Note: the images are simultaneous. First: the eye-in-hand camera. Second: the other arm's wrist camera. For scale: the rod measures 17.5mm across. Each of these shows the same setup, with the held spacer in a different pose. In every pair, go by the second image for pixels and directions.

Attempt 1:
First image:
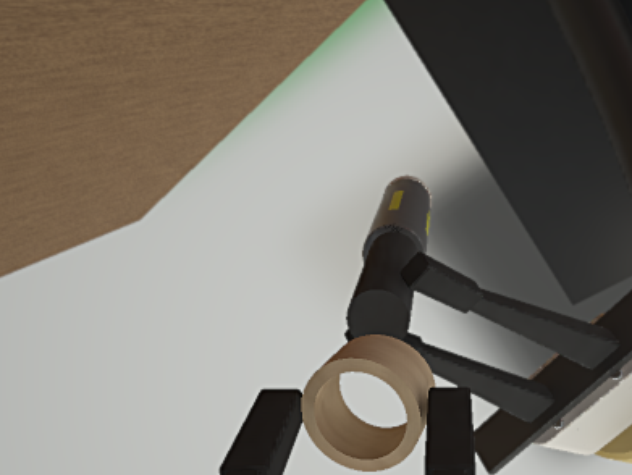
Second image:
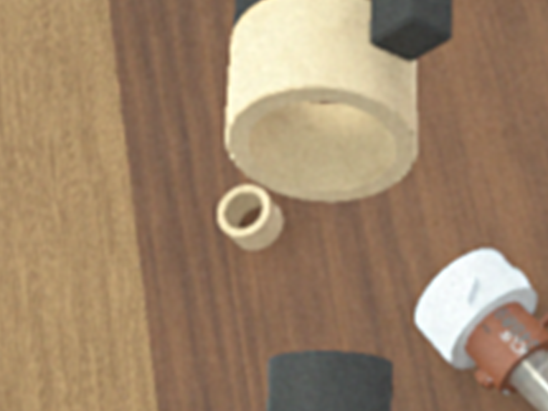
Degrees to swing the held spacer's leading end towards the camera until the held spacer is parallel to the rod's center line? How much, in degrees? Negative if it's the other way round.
-13
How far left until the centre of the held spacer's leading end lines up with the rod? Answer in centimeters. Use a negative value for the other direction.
-0.2
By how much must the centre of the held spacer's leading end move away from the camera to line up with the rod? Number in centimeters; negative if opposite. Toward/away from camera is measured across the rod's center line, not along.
+0.5
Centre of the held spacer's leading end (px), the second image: (322, 149)
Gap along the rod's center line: 2.9 cm

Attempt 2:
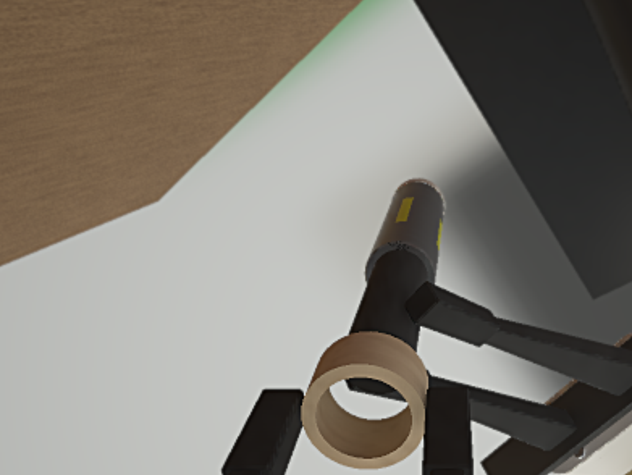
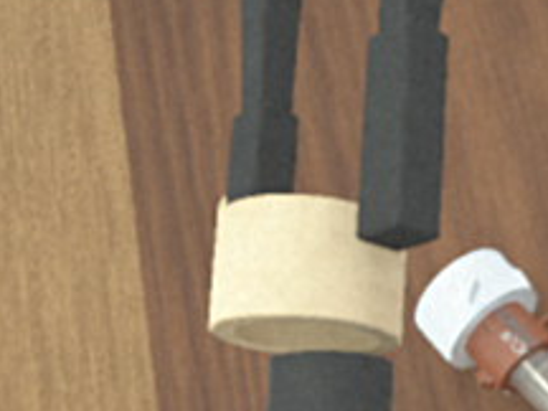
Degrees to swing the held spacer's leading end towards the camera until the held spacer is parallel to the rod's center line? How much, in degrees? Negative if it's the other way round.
+1
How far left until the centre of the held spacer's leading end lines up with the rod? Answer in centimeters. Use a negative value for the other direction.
-0.4
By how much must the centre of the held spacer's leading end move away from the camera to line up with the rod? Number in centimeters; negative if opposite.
+0.1
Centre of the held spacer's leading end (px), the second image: (306, 338)
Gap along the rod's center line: 0.3 cm
